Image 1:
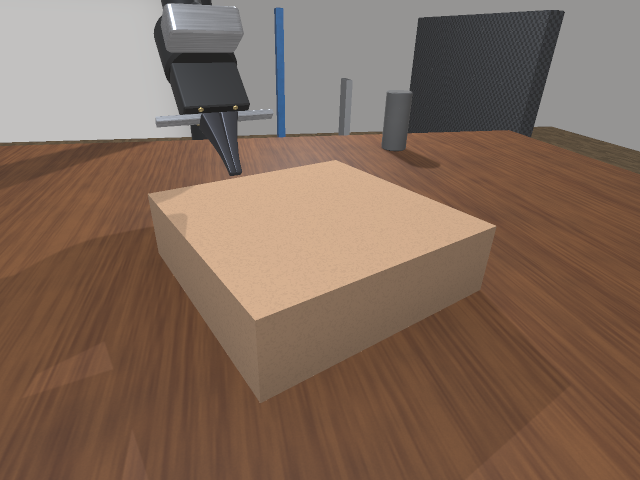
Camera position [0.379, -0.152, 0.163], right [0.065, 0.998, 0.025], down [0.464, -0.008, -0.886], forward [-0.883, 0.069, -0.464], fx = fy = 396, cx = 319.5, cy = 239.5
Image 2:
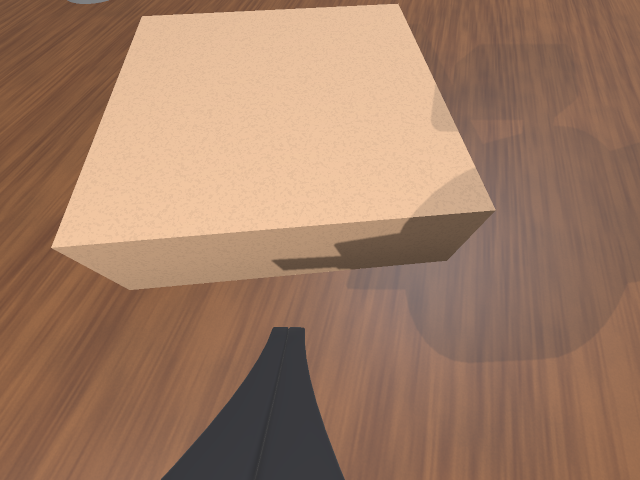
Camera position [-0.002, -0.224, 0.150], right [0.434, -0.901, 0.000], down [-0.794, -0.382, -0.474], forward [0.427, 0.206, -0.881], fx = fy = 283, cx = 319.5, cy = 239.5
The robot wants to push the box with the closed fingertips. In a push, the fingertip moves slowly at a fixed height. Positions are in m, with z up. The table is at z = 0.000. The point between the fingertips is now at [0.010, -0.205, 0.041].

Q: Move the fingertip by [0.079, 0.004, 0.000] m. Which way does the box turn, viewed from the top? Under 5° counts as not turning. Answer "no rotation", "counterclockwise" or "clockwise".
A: counterclockwise

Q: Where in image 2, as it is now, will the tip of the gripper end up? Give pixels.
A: [357, 179]

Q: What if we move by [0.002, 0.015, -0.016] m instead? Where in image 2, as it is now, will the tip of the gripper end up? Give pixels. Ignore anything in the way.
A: [264, 318]
